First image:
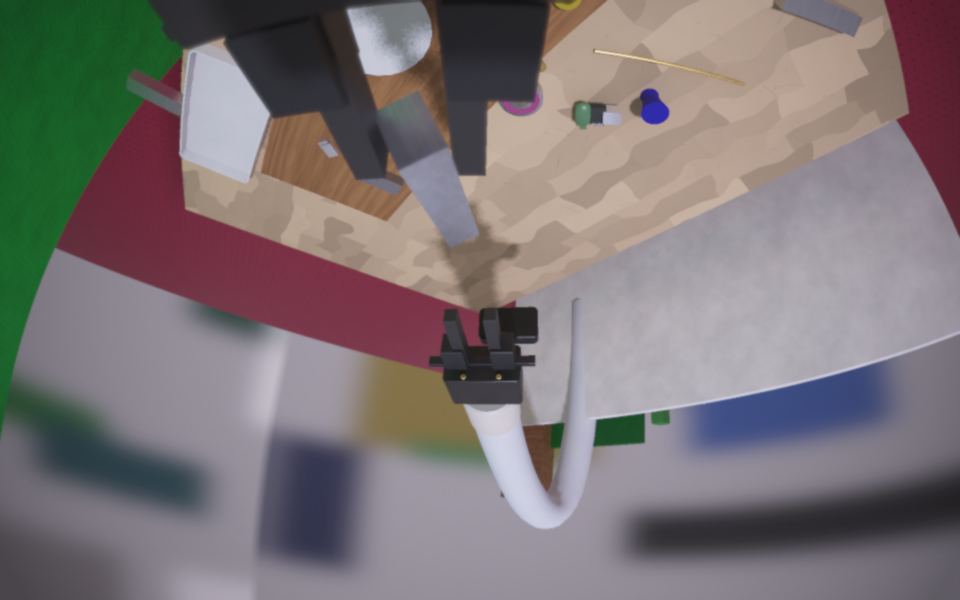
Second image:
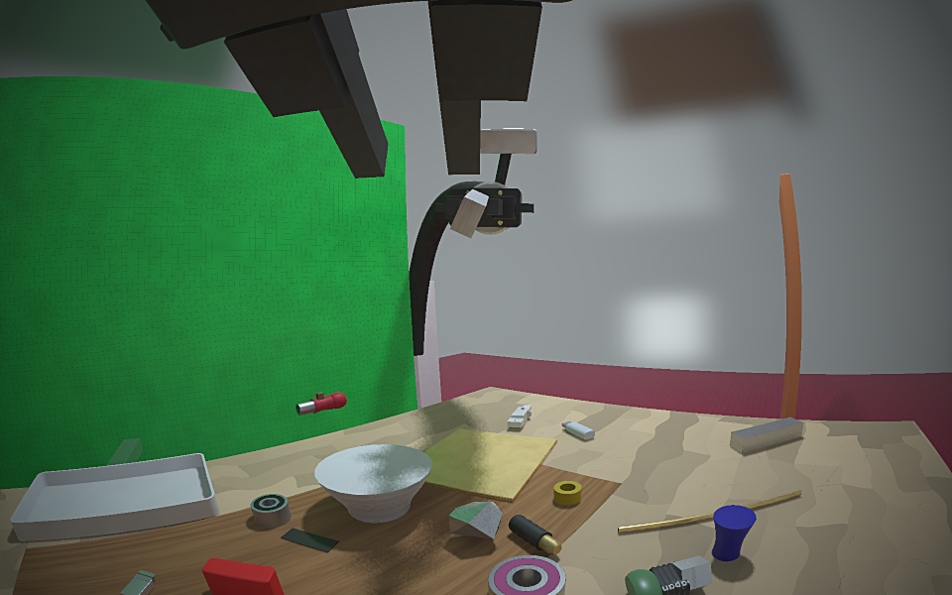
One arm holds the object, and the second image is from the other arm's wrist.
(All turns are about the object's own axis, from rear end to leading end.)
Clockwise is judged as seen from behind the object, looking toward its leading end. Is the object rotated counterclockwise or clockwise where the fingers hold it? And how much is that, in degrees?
25.1° counterclockwise

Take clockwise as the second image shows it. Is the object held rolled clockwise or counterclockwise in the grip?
clockwise

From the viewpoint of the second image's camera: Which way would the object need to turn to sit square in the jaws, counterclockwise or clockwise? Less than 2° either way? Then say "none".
counterclockwise
